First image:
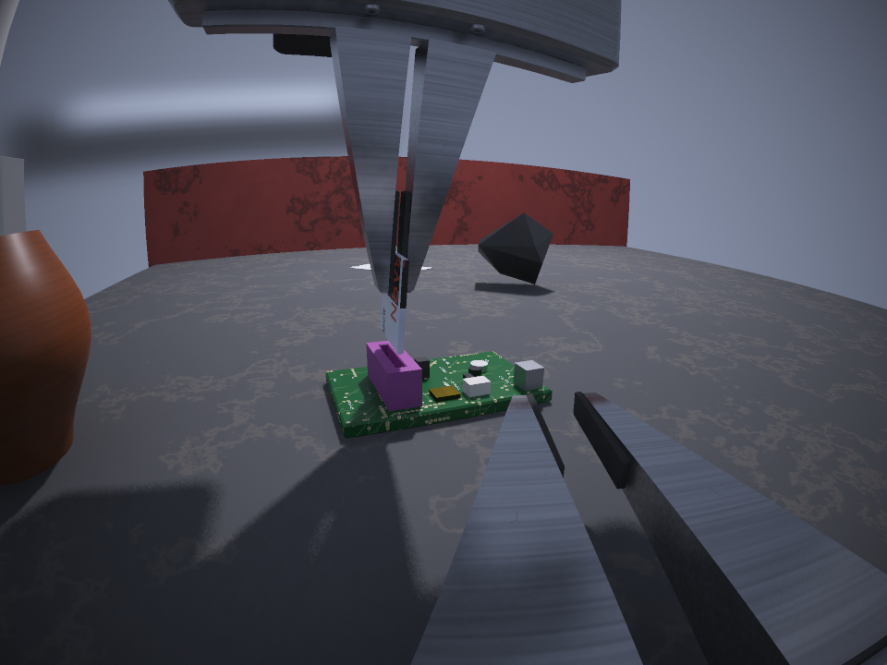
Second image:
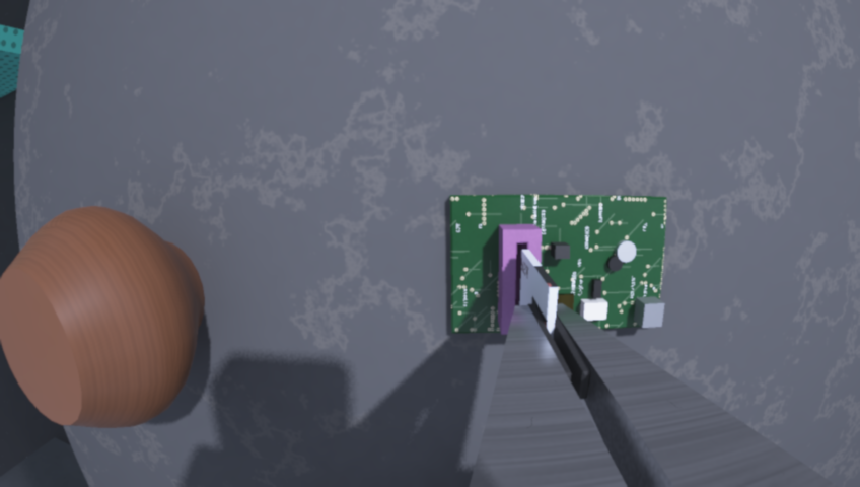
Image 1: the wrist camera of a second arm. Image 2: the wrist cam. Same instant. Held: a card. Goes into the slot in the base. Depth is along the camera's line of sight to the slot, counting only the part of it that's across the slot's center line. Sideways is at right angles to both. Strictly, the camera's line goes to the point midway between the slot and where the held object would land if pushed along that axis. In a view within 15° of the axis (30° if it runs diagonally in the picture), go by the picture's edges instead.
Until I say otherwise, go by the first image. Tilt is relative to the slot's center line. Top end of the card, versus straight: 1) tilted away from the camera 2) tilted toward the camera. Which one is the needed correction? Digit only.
1
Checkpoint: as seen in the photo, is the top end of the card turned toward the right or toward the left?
right
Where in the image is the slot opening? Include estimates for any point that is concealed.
[391, 354]
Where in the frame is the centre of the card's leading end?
[391, 341]
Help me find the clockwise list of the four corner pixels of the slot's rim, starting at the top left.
[379, 344], [387, 344], [406, 366], [396, 367]
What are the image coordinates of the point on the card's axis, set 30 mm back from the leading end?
[395, 258]
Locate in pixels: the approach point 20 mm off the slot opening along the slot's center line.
[390, 301]
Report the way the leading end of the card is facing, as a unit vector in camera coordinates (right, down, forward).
[-0.09, 0.93, 0.35]
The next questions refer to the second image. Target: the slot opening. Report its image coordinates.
[521, 283]
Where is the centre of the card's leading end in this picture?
[523, 288]
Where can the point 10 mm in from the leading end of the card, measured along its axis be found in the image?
[530, 300]
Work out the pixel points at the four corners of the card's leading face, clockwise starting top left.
[521, 249], [528, 249], [525, 324], [518, 324]
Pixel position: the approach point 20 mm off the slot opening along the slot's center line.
[531, 302]
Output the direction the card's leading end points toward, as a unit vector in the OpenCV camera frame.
[0.02, -0.24, 0.97]
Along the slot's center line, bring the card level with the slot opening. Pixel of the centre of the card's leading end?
[521, 283]
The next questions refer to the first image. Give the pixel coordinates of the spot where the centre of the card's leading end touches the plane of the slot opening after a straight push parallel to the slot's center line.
[391, 354]
